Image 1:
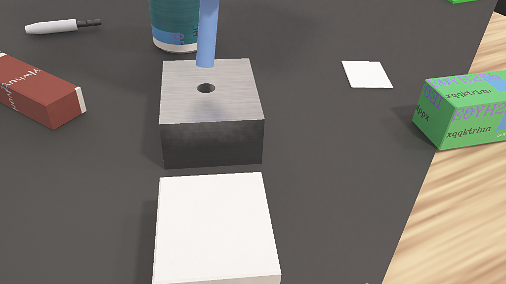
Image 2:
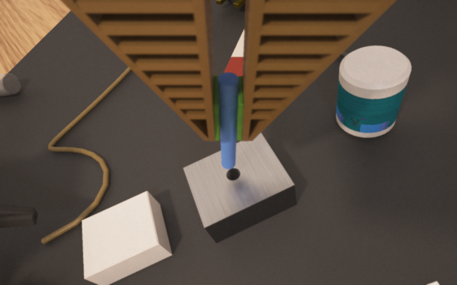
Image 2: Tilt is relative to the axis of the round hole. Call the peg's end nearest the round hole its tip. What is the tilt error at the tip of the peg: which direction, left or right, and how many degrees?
Left, 12°

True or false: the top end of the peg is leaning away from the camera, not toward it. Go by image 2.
False
